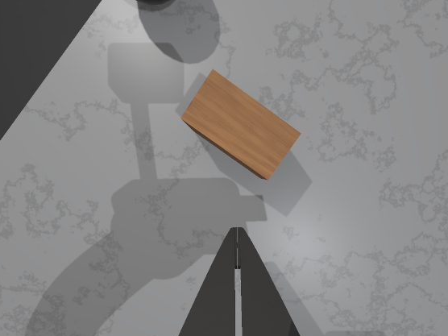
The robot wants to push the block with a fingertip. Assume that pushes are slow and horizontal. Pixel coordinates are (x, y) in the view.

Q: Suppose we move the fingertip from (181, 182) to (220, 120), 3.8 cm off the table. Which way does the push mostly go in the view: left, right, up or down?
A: up

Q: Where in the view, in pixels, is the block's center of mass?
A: (240, 132)

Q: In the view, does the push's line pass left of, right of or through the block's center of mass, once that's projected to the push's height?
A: Left of it

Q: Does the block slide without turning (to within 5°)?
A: No.
